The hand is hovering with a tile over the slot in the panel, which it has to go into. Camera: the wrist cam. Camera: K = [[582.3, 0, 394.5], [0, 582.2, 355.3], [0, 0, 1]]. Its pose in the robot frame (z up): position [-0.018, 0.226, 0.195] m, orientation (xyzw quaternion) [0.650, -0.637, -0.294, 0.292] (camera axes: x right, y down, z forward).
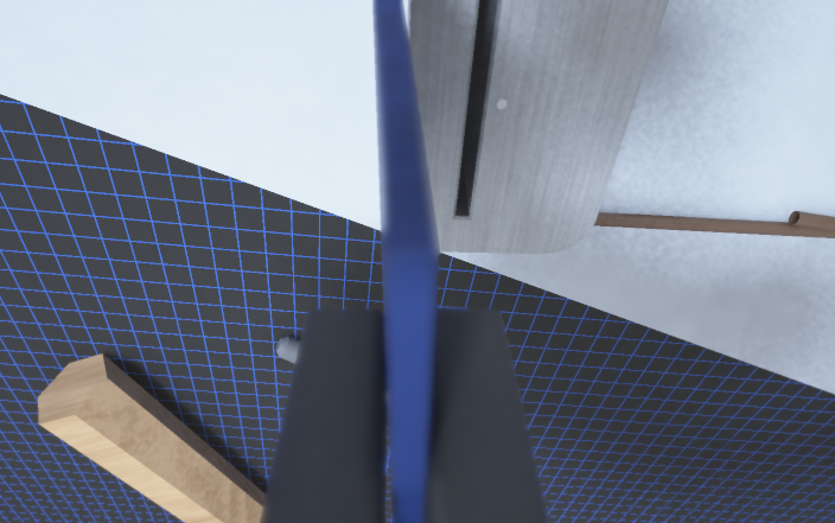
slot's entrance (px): [476, 102]
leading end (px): [384, 87]
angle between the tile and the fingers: 8 degrees
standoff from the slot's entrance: 5.7 mm
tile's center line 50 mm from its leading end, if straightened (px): [375, 256]
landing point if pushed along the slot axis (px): [384, 74]
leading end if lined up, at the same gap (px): [478, 116]

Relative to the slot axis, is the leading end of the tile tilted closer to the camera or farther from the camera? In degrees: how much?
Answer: farther, 1 degree

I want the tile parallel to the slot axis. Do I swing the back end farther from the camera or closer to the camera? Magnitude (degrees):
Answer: farther, 1 degree

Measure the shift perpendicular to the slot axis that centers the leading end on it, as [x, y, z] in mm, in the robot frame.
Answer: [-5.3, -18.7, 0.0]

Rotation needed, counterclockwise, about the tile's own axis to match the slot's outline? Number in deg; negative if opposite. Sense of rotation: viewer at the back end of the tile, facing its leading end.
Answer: -2

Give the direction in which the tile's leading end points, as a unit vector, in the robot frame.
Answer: [-0.02, 0.05, -1.00]

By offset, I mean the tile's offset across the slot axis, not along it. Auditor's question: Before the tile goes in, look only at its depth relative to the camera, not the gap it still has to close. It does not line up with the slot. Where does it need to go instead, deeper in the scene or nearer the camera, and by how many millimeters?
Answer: Deeper in the scene, 7.6 mm

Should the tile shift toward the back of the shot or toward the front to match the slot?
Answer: Toward the back

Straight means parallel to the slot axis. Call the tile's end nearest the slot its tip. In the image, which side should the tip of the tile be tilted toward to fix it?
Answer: Right

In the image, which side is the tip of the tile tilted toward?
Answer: Left
